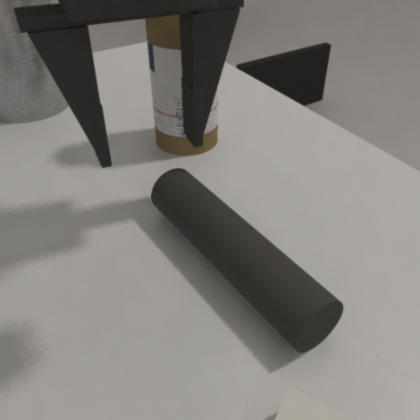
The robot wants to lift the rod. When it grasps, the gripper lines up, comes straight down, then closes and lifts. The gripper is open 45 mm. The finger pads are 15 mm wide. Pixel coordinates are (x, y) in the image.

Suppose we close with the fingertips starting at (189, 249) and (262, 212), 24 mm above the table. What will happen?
It slips out of the fingers as they lift.
